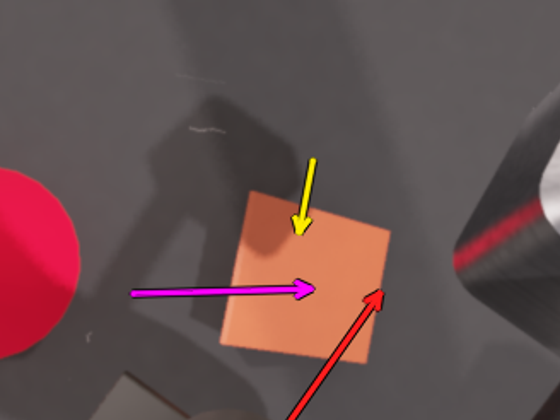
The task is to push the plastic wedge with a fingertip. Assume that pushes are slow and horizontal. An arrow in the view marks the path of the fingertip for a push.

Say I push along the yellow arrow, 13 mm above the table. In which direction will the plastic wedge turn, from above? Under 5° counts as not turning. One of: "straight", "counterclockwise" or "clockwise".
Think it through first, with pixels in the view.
The push goes from (313, 160) to (299, 232).
In the view, it goes mostly down.
The center of mass is at (289, 279).
The push's line passes through the center of mass.
Pushing down, through the center of mass, slides it with almost no turn.
Answer: straight
